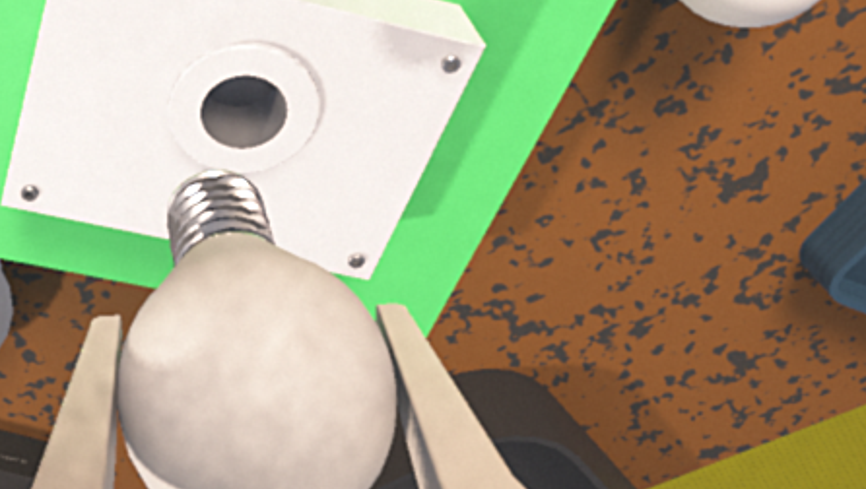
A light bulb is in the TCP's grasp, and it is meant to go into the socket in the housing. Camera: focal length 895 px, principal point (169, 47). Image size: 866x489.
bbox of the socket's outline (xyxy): [200, 75, 287, 148]
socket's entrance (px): (243, 112)
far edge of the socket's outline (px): (247, 148)
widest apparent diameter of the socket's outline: 88 px
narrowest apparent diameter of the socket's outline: 73 px
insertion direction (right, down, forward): [0.00, -0.48, 0.88]
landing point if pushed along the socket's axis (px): (205, 92)
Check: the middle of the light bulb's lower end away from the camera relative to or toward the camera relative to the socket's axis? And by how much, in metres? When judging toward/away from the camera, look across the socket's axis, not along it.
0.006 m toward
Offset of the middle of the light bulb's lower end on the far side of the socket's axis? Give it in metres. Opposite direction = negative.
-0.006
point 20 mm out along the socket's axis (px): (251, 170)
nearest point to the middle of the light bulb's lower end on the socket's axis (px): (260, 229)
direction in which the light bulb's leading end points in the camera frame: [-0.10, -0.47, 0.88]
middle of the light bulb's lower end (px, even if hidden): (213, 206)
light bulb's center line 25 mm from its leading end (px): (237, 314)
